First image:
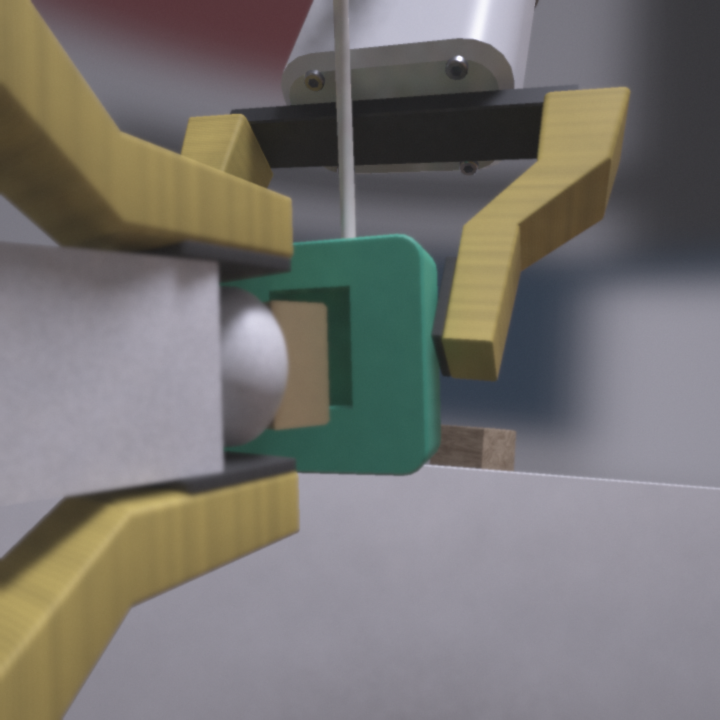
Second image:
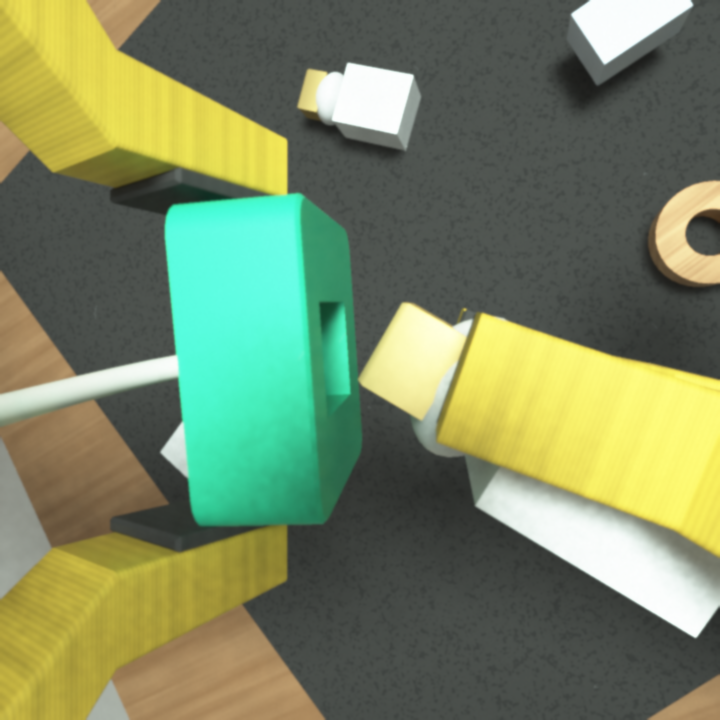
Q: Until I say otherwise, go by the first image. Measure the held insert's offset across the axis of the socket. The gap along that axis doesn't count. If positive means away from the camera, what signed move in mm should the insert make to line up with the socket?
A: +1.9 mm
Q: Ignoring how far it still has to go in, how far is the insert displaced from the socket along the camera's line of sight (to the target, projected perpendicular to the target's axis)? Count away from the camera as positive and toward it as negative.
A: -1.9 mm
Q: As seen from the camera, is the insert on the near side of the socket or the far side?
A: near
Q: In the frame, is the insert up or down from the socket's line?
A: It's down from the line in the frame.
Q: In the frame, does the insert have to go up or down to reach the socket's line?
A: It has to go up in the frame.
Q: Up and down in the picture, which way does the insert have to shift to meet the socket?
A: Up
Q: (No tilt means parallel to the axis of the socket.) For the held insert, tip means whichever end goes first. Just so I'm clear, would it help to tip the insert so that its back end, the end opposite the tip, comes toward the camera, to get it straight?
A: Yes
